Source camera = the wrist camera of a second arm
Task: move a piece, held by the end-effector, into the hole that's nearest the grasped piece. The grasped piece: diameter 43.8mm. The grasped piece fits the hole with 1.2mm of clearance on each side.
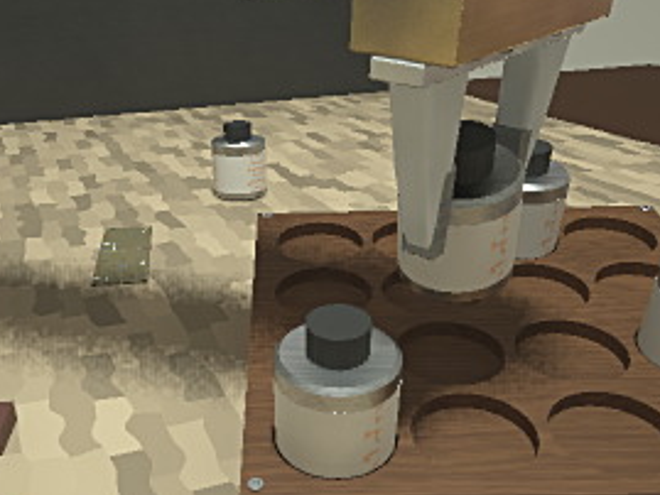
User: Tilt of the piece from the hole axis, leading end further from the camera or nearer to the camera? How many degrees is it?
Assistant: 10° further
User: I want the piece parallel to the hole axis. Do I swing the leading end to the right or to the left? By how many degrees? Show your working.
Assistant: Leading end at (454, 269)
50 mm back along its center line: (461, 155)
If it were straight, that would be at (471, 144)
The difference has a component of 8.1 px to the left
At about 2.94 px/mm, that's 8.1 / 2.94 = 2.8 mm
Its tail end leans asin(2.8 / 50) = 3° that way, so its leading end points to the right
So: 3° left
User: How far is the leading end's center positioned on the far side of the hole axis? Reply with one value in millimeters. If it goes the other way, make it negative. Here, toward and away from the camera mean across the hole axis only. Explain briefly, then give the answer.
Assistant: Leading end at (454, 269), hole at (449, 352)
Gap along the axis ≈ 38.4 mm
Pushed straight in, it lands at (443, 348)
Its miss has a component of 2.7 px further from the camera
Scale that way ≈ 1.36 px/mm
Offset = 2.7 / 1.36 = 2.0 mm
So: 2.0
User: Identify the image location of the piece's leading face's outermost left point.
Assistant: (403, 266)
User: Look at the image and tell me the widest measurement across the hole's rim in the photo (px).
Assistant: 112
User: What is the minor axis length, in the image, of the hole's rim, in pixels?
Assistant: 63
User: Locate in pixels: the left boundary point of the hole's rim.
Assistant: (394, 345)
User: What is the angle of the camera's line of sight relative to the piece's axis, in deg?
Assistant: 51
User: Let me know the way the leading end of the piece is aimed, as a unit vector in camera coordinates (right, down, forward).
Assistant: [0.12, 0.68, 0.72]
